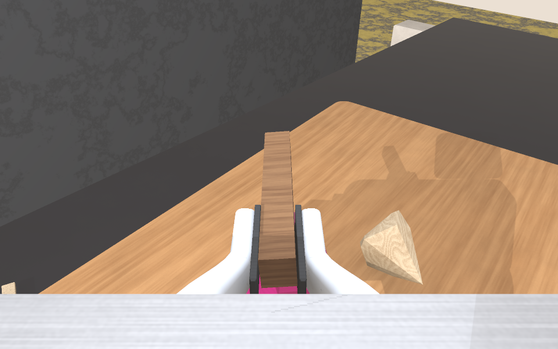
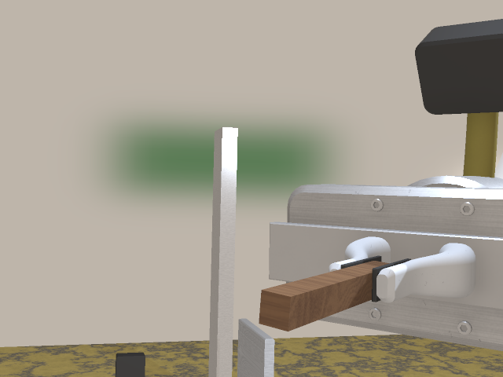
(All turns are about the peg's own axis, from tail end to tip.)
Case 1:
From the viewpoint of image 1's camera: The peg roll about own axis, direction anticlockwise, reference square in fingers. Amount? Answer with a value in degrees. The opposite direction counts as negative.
4
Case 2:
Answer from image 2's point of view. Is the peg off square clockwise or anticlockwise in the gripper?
clockwise
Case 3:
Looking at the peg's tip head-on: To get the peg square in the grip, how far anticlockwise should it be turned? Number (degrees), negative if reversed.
4
